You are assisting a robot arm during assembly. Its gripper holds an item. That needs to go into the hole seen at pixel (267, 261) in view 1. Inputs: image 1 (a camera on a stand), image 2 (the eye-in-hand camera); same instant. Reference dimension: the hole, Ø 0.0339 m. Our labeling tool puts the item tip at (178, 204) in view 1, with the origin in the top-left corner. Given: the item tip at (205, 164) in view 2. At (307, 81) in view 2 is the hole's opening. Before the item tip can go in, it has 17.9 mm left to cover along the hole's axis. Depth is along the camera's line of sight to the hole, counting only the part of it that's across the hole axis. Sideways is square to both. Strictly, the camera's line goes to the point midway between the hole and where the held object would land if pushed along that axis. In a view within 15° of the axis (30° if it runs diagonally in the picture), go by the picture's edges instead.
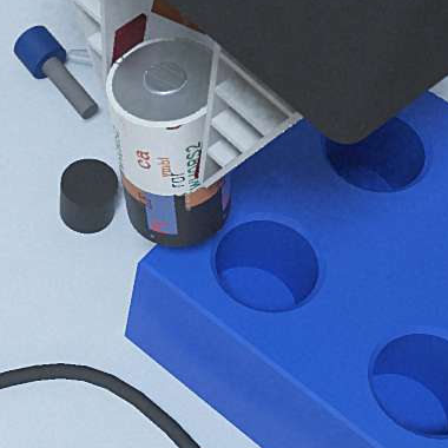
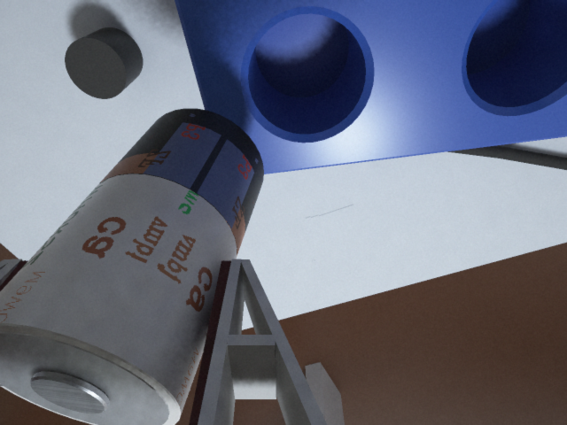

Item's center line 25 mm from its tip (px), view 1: (173, 158)
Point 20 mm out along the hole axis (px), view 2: (311, 106)
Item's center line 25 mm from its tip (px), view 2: (168, 226)
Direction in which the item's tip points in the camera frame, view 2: [0.17, -0.65, 0.74]
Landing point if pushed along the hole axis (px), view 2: (214, 136)
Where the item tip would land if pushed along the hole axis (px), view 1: (171, 231)
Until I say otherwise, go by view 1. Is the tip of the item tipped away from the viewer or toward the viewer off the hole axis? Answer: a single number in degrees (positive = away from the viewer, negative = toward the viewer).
-1
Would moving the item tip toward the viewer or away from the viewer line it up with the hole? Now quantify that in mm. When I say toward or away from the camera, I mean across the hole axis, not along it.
0 mm
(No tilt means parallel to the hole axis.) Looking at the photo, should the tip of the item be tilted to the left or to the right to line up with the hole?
To the left.
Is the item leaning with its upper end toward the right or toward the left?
Its upper end is leaning toward the left.
